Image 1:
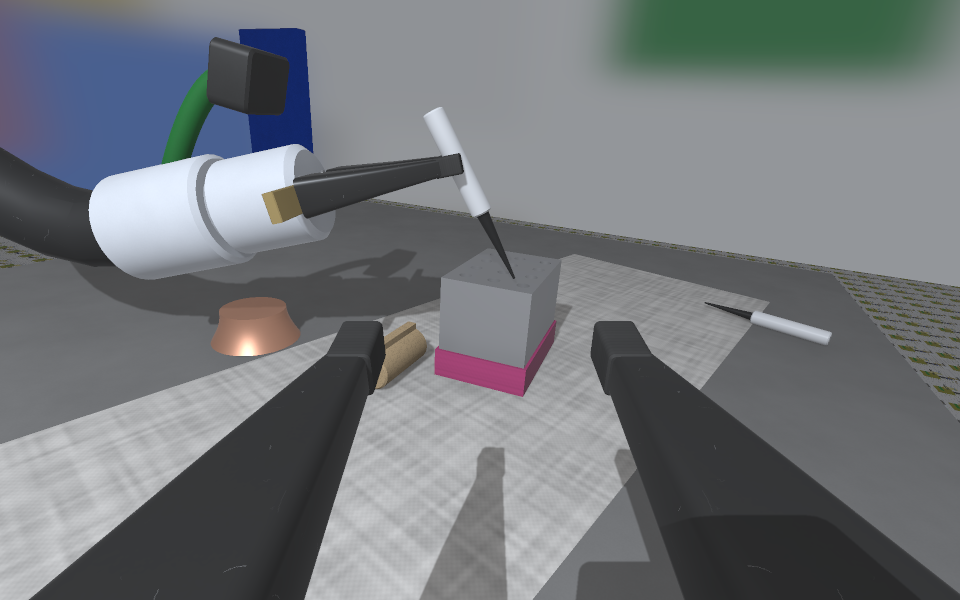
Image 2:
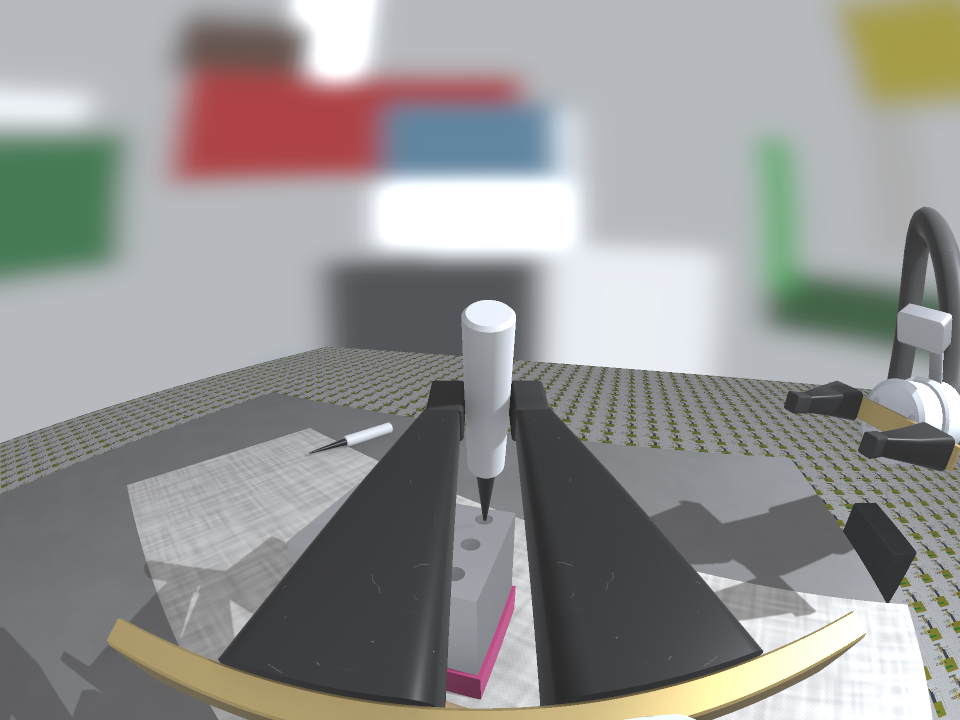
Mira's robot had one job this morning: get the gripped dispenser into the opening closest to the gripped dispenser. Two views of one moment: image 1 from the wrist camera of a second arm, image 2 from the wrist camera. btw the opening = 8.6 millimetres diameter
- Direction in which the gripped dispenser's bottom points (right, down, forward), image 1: [0.44, 0.84, 0.30]
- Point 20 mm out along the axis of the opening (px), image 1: (526, 255)
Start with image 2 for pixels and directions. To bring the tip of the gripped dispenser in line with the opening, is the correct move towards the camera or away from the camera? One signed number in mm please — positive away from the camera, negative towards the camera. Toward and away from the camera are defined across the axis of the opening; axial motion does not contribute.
6.2
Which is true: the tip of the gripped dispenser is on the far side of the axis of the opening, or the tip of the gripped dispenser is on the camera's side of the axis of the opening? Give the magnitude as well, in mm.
Camera's side, 6.2 mm
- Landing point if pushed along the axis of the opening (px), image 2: (484, 526)
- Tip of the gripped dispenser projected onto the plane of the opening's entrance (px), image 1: (513, 284)
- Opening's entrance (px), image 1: (523, 285)
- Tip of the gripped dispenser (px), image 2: (484, 519)
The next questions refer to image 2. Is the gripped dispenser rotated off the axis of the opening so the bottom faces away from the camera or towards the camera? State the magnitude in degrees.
Away, 30.0 degrees
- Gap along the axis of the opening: 4.4 mm
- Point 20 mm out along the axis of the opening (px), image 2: (484, 483)
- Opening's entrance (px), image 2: (484, 519)
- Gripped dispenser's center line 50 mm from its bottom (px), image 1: (479, 208)
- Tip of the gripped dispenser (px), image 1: (514, 278)
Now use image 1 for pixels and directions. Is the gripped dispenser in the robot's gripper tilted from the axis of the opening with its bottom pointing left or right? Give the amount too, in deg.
Right, 29.9 degrees
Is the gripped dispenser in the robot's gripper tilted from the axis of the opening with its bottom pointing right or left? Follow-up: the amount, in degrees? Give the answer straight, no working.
Right, 29.9 degrees
